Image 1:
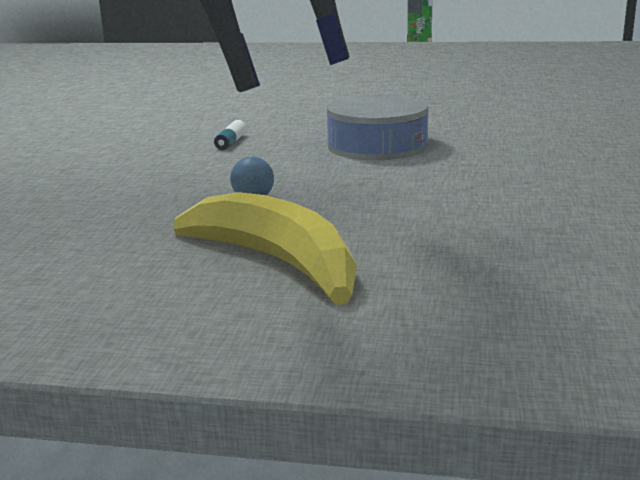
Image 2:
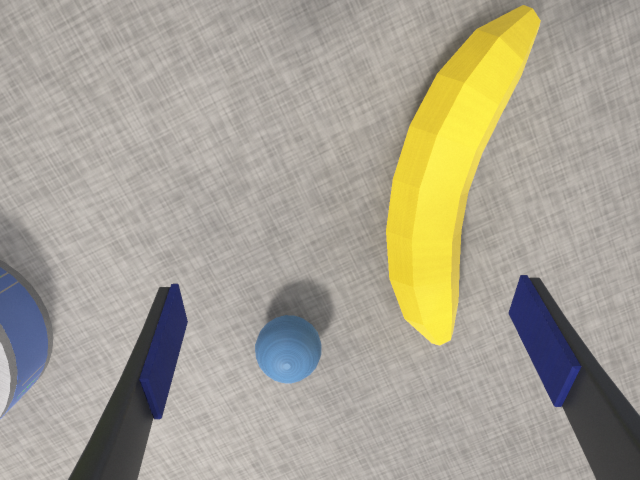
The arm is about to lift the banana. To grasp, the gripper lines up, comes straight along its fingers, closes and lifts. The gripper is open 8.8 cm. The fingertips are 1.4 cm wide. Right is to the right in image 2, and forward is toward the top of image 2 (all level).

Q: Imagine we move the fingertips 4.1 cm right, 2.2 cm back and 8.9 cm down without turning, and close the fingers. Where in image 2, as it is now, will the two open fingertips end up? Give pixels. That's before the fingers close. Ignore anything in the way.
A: (326, 266) and (515, 262)

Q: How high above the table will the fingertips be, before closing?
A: 0.8 cm

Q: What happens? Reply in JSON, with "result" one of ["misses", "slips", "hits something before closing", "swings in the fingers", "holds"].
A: {"result": "holds"}

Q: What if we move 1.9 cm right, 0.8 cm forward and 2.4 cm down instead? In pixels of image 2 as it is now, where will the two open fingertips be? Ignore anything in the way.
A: (263, 247) and (544, 240)

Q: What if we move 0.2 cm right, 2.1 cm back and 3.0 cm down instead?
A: (217, 323) and (476, 316)

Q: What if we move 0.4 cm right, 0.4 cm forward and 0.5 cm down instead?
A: (200, 280) and (520, 272)

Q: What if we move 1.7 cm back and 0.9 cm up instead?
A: (180, 376) and (520, 367)

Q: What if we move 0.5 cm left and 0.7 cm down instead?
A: (172, 292) and (485, 284)

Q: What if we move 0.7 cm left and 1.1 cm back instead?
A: (160, 341) and (482, 332)

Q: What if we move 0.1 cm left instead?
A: (178, 302) and (507, 294)

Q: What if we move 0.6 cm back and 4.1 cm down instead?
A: (214, 270) and (463, 264)
